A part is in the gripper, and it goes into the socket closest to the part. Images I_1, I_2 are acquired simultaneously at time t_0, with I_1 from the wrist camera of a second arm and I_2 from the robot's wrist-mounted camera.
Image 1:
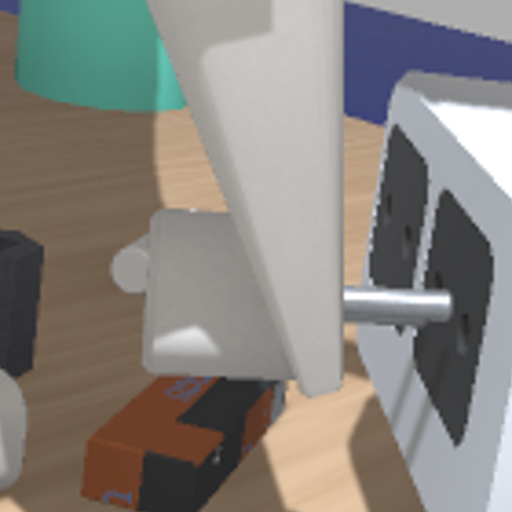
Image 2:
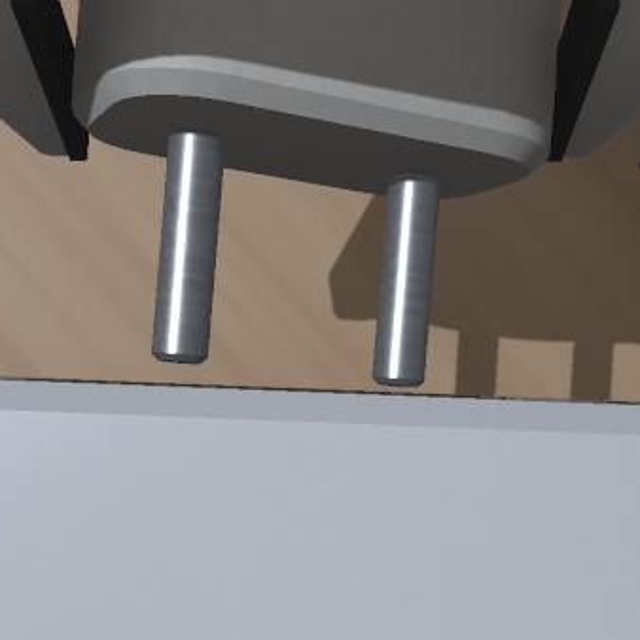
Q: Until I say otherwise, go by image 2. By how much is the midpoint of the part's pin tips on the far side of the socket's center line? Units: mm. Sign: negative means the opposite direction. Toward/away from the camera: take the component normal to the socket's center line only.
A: 0.5
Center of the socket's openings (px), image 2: [266, 388]

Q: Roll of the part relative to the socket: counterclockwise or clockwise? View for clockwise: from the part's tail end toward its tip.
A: Counterclockwise

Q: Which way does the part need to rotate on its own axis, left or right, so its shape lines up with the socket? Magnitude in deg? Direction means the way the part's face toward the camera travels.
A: 23° left

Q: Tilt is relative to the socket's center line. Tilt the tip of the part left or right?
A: Right

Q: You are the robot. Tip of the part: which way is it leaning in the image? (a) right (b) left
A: b
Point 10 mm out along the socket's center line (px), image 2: [270, 262]
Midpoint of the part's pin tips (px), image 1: [438, 310]
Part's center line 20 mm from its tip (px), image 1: [307, 302]
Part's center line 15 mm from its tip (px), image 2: [307, 188]

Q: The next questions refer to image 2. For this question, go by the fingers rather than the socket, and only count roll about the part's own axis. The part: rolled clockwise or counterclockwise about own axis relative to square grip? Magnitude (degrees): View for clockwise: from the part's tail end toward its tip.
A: 23° counterclockwise
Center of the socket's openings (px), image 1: [449, 312]
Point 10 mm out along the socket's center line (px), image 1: [384, 306]
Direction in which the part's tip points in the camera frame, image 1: [0.99, 0.06, 0.14]
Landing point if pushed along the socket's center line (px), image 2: [292, 389]

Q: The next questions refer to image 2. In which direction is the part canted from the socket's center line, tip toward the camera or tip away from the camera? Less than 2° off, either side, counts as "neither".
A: Toward

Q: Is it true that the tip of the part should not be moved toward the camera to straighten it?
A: Yes
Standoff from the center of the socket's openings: 1.2 mm

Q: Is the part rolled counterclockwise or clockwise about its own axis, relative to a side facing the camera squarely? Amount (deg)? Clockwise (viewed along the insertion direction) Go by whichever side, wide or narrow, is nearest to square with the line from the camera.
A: 22° counterclockwise
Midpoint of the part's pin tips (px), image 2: [292, 374]

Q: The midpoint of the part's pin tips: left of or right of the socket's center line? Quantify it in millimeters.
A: 2.1 mm right
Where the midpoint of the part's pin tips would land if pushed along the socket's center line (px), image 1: [445, 311]

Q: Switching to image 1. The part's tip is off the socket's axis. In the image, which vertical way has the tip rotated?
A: Up

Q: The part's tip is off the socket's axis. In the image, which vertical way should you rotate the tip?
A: Down

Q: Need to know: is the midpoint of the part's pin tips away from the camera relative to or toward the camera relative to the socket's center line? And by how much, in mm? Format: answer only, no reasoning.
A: 2.1 mm away
